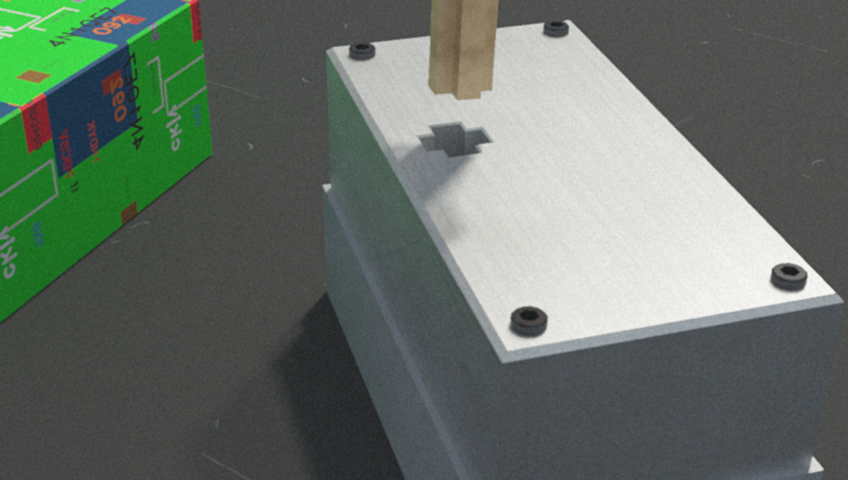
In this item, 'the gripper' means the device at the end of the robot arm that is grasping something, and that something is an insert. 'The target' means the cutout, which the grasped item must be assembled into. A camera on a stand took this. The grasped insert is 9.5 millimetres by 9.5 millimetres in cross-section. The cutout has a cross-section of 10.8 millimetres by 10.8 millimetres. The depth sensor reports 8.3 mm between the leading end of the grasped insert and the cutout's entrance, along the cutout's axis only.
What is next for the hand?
Swing the insert's rear end 4 degrees closer to the camera, pivoting on its leading end. Move the insert 1 mm left and 1 mm closer to the camera. Then guide it straight in.

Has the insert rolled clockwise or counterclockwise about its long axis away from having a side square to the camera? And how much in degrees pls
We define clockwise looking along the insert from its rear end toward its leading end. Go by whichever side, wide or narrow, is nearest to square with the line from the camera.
18 degrees counterclockwise

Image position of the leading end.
x=460, y=88

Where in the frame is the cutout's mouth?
x=454, y=138

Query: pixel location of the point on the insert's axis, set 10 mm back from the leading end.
x=463, y=28

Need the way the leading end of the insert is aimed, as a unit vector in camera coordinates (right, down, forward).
[-0.04, 0.88, 0.48]

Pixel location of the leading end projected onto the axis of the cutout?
x=455, y=92

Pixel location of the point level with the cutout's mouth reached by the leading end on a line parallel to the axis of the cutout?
x=458, y=134
